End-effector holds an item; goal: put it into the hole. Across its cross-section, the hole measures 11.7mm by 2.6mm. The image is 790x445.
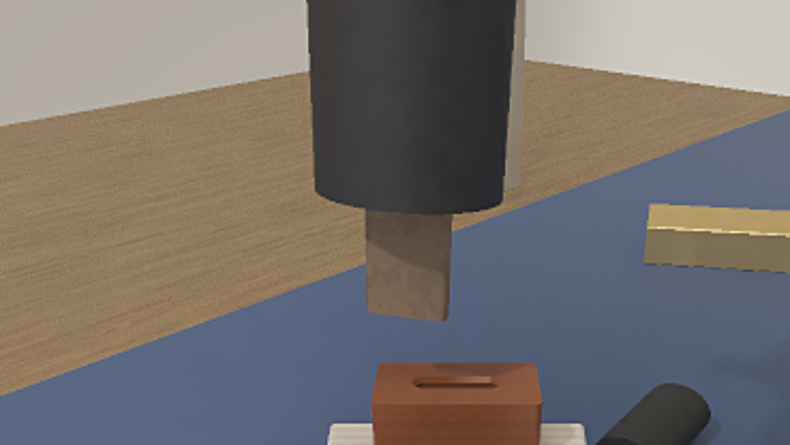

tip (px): (407, 314)
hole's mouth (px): (456, 382)
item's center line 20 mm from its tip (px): (409, 158)
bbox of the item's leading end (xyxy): [367, 307, 447, 322]
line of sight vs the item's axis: 68°
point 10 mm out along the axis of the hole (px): (456, 316)
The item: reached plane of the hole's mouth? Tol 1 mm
no
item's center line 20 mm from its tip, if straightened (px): (402, 157)
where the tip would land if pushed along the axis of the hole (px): (409, 395)
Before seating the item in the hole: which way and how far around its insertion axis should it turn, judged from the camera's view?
counterclockwise 13°
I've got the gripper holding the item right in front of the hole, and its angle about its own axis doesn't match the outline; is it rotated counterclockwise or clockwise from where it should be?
It's rotated 13° clockwise from where it should be.
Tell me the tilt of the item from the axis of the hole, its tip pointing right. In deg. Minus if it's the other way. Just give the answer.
-2
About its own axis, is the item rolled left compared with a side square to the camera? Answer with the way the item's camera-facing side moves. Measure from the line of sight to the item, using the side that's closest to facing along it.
yes
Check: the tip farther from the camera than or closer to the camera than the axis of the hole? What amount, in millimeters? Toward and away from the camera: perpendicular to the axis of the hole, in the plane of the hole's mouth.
4.1 mm closer
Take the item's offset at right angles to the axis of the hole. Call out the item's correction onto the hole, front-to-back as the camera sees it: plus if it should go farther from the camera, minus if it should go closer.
+4.1 mm
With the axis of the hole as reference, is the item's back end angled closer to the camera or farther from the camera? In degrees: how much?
1° closer
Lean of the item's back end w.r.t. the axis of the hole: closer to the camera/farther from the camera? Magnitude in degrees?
1° closer
